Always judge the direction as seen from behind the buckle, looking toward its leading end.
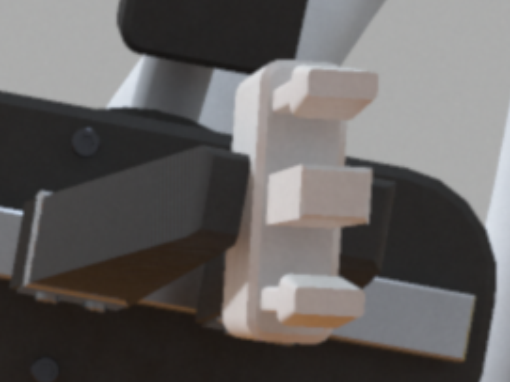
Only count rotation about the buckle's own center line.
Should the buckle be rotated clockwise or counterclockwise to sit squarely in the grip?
counterclockwise
